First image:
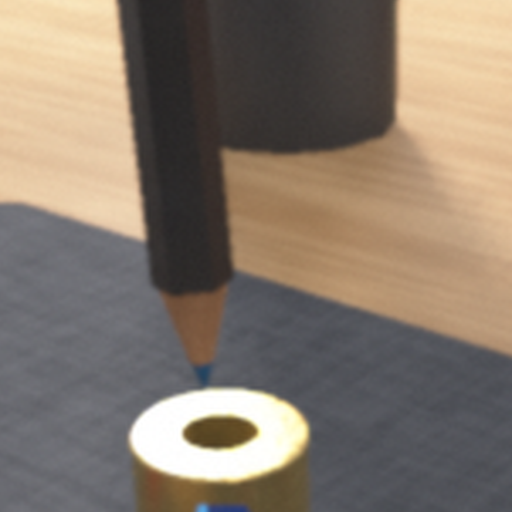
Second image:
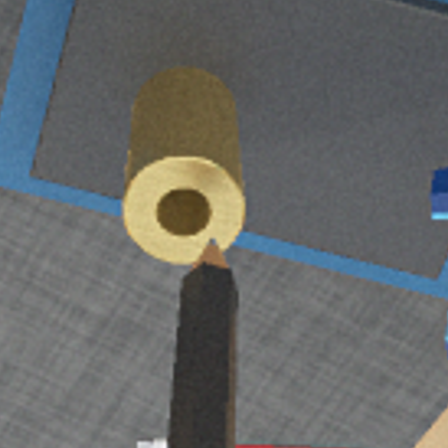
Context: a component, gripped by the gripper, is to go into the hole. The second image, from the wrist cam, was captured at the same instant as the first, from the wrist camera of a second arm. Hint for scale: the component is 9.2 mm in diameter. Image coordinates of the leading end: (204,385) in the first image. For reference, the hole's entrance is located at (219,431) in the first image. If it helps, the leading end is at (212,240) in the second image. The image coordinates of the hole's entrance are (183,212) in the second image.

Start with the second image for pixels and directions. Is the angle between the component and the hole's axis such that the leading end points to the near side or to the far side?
near side

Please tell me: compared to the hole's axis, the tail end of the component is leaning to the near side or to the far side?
far side

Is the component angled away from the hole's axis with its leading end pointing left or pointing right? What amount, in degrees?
right, 3°

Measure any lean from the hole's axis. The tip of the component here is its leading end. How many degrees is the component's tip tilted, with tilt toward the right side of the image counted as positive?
3°

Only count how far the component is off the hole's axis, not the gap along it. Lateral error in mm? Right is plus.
5 mm

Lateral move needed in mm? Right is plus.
-5 mm

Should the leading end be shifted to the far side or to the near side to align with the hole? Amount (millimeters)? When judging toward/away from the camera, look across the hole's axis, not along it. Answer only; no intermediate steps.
0 mm
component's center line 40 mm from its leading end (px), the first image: (164,31)
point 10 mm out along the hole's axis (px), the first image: (216,356)
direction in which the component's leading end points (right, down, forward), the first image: [0.09, 0.91, 0.40]
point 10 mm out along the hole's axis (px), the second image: (183,241)
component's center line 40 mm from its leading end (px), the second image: (203,406)
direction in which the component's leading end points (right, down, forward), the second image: [0.05, -0.51, 0.86]
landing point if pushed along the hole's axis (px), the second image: (211,214)
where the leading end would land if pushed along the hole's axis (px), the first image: (207,451)

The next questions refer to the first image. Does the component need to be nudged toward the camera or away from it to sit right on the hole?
Away from it

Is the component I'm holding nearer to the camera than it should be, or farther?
It's nearer than it should be.
